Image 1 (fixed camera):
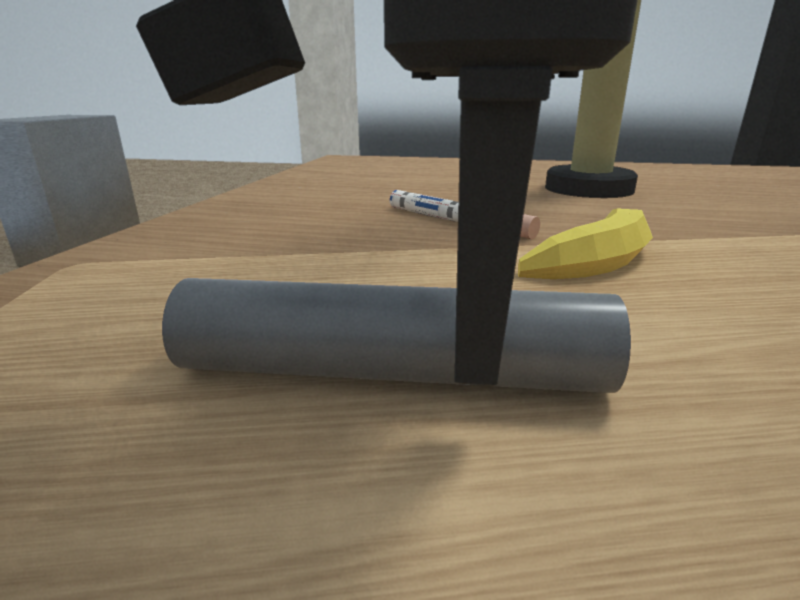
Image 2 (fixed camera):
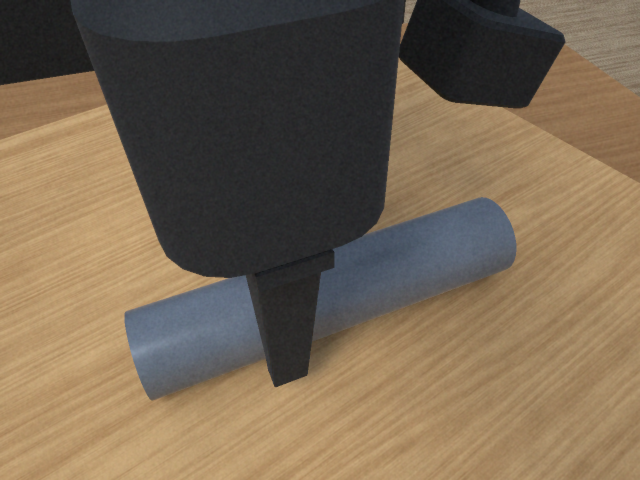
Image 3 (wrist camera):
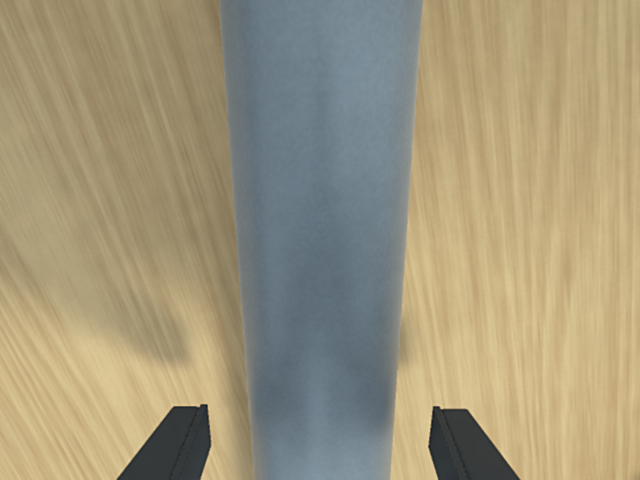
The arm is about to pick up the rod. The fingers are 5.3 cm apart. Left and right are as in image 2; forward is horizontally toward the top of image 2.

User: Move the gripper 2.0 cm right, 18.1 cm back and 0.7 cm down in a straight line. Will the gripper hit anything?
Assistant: Yes
